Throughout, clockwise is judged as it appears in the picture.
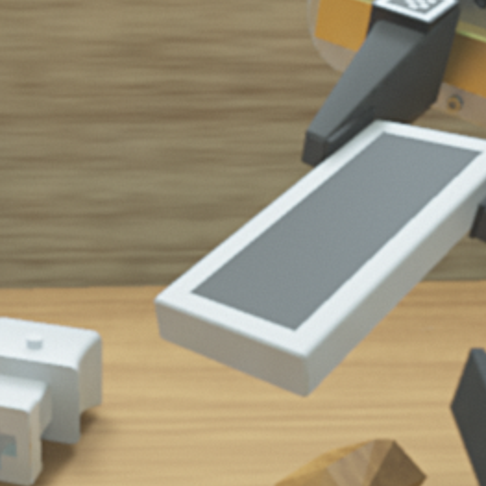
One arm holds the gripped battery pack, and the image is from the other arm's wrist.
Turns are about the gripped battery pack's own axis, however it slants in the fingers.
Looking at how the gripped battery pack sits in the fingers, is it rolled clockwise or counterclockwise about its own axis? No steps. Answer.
counterclockwise

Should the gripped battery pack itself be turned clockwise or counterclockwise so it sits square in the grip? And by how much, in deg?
11° clockwise
